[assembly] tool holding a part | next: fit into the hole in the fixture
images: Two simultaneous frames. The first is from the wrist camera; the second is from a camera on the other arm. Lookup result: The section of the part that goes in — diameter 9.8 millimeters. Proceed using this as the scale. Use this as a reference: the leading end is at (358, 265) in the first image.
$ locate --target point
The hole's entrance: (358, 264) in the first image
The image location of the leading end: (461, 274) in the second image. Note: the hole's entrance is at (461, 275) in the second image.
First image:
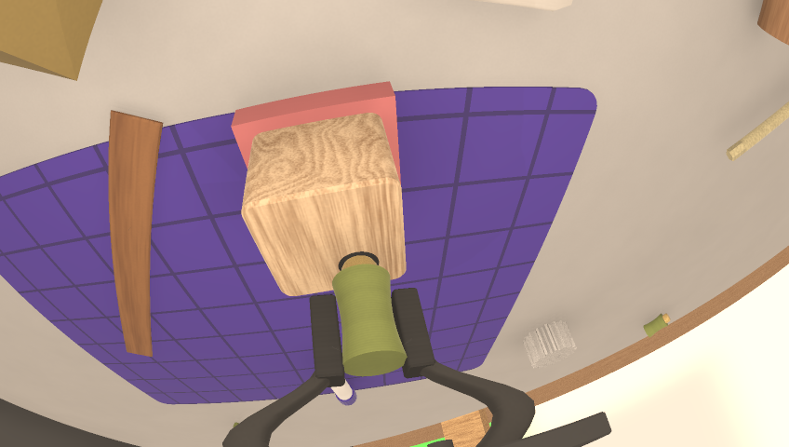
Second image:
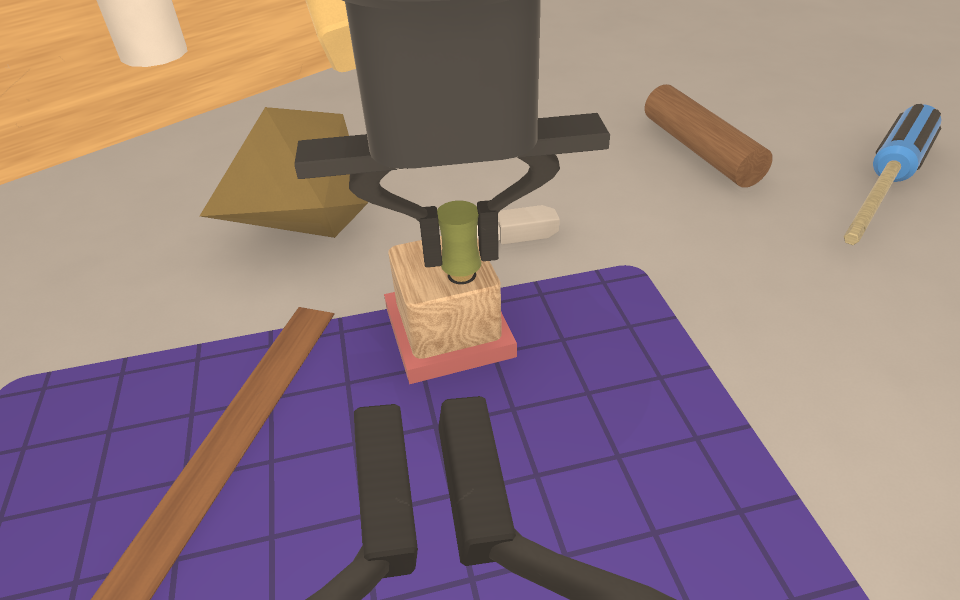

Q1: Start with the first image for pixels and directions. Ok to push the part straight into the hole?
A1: Yes. It's lined up and straight, so push it straight in.
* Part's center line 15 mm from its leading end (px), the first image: (366, 313)
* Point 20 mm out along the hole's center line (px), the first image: (369, 330)
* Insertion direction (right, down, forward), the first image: [-0.18, -0.75, 0.64]
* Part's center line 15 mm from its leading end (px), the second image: (459, 243)
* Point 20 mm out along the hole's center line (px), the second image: (458, 233)
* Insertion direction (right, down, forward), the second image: [0.04, 0.74, 0.67]
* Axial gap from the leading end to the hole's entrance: 0.2 mm
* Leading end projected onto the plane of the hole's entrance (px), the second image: (461, 275)
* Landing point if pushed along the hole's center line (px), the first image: (358, 264)
